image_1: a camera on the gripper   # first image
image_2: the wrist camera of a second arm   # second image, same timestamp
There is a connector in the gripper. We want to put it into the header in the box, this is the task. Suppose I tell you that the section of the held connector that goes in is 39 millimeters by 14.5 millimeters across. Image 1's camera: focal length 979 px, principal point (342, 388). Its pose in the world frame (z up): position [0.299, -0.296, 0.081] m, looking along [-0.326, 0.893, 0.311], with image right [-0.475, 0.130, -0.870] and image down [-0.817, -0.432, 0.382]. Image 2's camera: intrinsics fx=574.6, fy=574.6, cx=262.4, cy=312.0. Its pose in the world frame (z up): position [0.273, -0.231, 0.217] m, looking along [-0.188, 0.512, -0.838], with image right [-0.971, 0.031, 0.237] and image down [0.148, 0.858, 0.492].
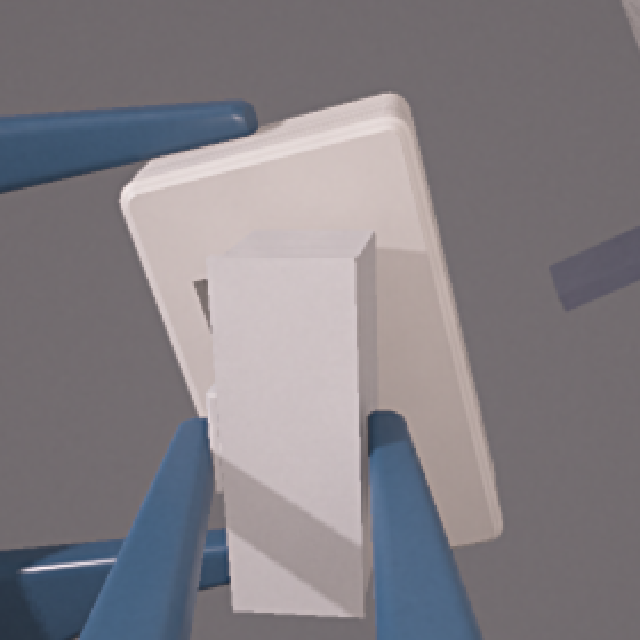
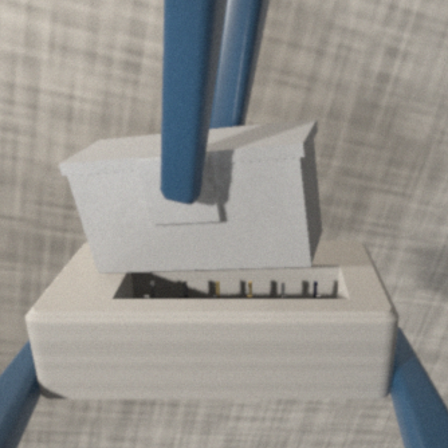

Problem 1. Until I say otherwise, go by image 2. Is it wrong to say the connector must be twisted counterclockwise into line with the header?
No

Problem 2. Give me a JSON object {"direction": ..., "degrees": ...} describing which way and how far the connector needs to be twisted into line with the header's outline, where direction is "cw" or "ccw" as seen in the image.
{"direction": "ccw", "degrees": 12.6}

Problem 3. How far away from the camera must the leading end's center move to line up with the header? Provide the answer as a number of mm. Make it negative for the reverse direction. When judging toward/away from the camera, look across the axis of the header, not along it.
-5.0

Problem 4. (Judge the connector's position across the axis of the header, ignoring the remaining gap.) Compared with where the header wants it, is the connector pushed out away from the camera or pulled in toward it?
Pushed out

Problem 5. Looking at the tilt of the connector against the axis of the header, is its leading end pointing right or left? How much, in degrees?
8.2 degrees right

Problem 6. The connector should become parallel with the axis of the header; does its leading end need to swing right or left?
Left

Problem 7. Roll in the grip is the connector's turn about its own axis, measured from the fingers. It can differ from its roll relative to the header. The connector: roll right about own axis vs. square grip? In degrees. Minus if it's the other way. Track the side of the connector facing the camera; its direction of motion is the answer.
-0.8

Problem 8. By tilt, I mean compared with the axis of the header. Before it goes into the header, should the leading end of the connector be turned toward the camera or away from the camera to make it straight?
toward

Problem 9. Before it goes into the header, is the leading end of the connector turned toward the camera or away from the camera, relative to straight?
away
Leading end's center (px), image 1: (320, 384)
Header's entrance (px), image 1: (296, 407)
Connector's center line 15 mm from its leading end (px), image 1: (298, 429)
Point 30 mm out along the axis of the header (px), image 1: (269, 542)
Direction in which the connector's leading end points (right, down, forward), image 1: [0.14, -0.33, 0.93]
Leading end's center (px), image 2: (211, 253)
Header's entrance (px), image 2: (233, 281)
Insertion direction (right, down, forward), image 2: [0.00, 0.89, 0.45]
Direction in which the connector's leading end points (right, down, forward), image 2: [0.14, 0.86, 0.50]
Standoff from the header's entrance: 3.5 mm
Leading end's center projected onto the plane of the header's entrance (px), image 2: (212, 270)
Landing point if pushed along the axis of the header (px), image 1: (322, 372)

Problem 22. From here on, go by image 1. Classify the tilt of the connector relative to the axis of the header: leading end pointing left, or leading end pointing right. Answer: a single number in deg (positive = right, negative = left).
6.4

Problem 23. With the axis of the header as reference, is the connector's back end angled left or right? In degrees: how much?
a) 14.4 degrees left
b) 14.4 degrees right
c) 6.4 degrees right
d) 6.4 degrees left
d

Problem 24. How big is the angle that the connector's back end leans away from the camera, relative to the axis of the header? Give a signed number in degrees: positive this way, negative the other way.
-5.8

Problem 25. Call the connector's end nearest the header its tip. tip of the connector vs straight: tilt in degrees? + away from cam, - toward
+5.8°
